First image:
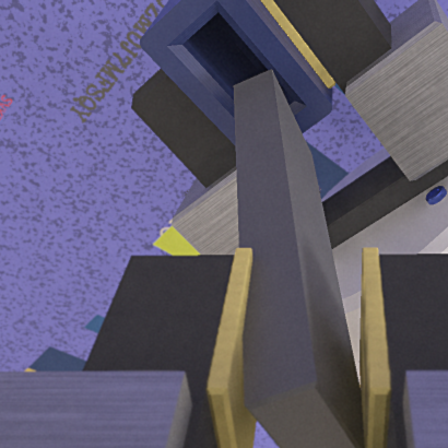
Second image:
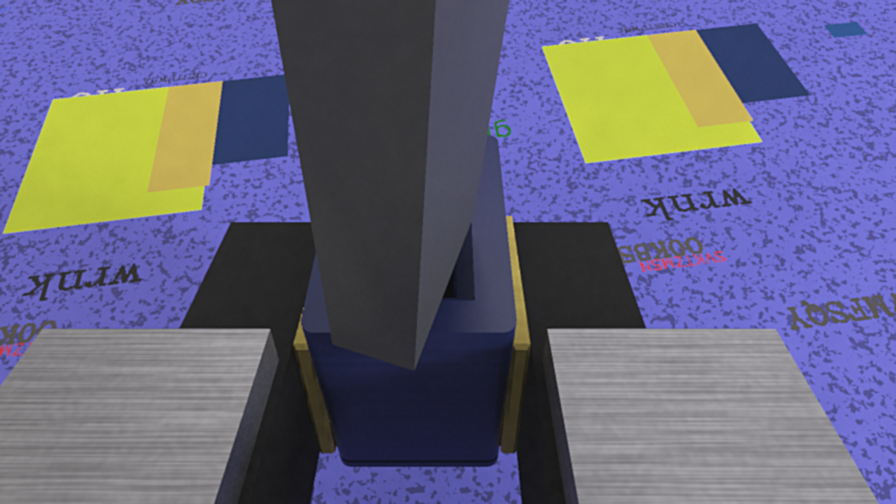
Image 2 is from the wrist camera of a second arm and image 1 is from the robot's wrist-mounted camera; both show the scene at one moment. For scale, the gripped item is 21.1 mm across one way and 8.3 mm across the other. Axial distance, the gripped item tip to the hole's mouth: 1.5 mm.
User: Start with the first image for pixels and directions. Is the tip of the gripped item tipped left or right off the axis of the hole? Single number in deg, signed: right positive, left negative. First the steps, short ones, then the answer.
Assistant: Tip at (274, 120)
50 mm back along its center line: (295, 279)
If it were straight, that would be at (248, 266)
The difference has a component of 48.8 px right
At about 6.75 px/mm, that's 48.8 / 6.75 = 7.2 mm
Its tail end leans asin(7.2 / 50) = 8° that way, so its tip points left
Answer: -8
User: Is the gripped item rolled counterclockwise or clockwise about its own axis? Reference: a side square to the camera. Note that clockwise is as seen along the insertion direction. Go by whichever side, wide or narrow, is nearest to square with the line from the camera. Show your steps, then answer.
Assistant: Across its tip, its midline runs from (258, 127) to (290, 113)
Square to the camera, that would run from (256, 122) to (292, 118)
So it's rolled about 17° counterclockwise
Answer: counterclockwise
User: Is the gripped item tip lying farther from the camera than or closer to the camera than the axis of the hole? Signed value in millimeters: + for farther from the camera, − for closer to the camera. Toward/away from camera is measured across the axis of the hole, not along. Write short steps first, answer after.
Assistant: The first image: tip at (274, 120), hole at (238, 76)
The second image: tip at (410, 275), hole at (415, 216)
Let g be the gap along the axis, d the offset away from the first image's camera, and s the offset to the right in the first image
s ≈ 9.0 mm
In the first image it looks 5.7 mm out along the axis: 0.38 g + 0.92 d - 0.08 s = 5.7
In the second image it looks -6.2 mm out along the axis: 0.74 g - 0.34 d - 0.57 s = -6.2
Solving: g = 1.5 mm, d = 6.4 mm
Answer: 6.4
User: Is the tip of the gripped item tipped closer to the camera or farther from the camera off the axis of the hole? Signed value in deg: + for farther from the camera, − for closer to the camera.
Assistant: -1
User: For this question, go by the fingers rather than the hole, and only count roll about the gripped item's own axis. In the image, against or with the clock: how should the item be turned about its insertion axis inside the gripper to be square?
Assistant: with the clock
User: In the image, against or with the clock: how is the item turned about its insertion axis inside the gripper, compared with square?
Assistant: against the clock
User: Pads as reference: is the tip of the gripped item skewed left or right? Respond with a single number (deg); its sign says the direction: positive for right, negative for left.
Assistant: -8
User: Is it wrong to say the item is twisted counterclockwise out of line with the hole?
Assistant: Yes
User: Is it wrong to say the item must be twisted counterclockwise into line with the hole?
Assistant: No
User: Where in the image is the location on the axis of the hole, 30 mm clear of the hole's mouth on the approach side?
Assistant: (217, 144)
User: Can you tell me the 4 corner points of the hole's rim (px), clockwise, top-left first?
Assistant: (180, 47), (217, 14), (294, 104), (258, 132)
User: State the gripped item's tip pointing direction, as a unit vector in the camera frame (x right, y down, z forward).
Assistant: [-0.12, -0.66, 0.74]
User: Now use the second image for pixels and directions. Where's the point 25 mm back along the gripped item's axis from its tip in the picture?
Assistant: (416, 78)
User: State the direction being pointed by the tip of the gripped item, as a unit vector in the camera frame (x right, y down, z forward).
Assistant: [-0.07, 0.60, 0.79]
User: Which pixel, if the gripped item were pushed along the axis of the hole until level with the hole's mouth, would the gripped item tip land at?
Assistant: (410, 284)
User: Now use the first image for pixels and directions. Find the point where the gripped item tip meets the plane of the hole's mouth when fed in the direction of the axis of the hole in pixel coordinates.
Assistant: (274, 117)
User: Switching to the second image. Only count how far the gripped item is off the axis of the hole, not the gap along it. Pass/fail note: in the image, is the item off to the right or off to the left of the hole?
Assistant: Off to the left
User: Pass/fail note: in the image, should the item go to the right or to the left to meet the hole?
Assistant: To the right
